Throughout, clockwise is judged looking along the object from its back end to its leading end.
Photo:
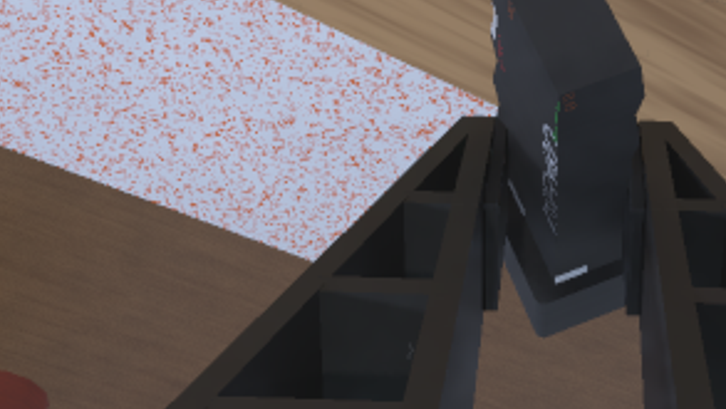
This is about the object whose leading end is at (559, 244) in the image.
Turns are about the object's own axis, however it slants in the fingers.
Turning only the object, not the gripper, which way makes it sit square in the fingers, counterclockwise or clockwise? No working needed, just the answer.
Clockwise

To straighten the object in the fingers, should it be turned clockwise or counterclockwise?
Clockwise
